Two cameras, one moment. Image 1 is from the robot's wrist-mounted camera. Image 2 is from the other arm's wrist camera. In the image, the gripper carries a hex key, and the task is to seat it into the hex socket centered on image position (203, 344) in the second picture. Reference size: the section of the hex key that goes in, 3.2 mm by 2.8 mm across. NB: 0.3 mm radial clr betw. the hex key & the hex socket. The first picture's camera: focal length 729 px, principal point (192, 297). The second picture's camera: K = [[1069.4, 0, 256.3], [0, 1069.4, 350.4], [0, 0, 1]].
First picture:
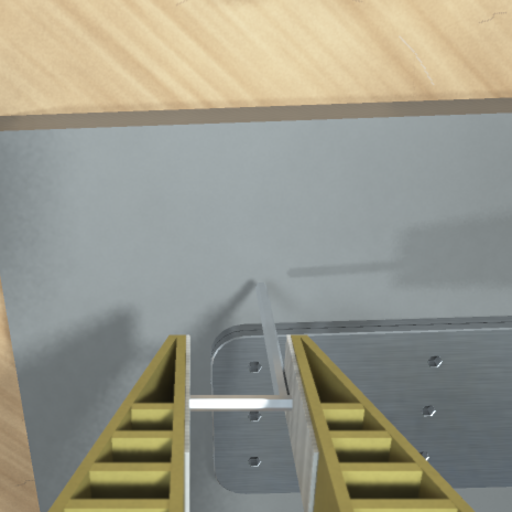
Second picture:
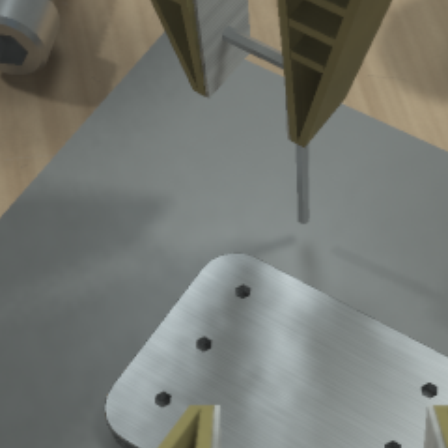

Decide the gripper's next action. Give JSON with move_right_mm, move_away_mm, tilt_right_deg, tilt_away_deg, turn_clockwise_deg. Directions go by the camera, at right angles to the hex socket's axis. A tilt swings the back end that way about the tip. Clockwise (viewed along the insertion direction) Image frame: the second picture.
{"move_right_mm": -27.2, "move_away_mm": -32.4, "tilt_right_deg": 0, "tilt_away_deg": 0, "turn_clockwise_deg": -2}

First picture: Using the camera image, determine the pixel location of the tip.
(261, 286)

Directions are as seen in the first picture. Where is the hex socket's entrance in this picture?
(254, 416)

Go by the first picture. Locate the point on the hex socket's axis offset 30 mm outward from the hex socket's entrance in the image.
(263, 484)

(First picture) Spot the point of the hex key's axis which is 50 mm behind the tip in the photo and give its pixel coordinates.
(281, 391)

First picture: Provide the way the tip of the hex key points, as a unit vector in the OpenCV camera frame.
[0.00, -0.45, 0.89]

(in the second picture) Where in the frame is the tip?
(303, 219)

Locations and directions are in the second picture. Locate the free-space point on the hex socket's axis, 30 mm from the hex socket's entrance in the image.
(190, 277)

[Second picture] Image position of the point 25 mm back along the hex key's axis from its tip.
(302, 157)

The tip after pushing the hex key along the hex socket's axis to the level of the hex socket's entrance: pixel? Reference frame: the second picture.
(303, 220)

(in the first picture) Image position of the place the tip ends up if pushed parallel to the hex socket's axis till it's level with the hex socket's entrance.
(261, 286)
